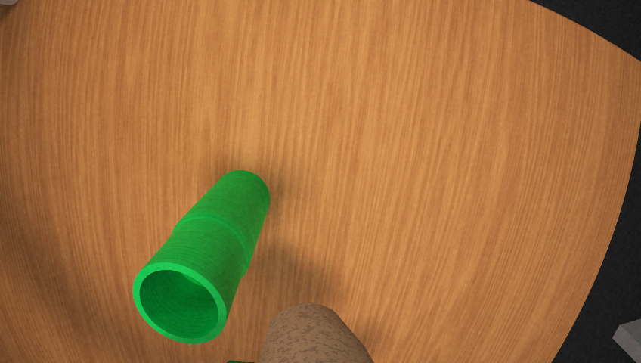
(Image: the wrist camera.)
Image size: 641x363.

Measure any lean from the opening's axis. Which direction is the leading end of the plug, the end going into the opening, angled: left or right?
left
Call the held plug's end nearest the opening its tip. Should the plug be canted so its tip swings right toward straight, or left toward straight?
Right
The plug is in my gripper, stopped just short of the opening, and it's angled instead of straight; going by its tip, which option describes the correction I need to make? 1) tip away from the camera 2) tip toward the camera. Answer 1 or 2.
2
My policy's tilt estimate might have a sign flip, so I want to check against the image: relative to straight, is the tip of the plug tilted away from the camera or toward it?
The tip is tilted away from the camera.
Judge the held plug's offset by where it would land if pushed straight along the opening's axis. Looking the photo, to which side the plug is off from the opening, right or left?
Right
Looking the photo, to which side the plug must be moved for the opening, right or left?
Left
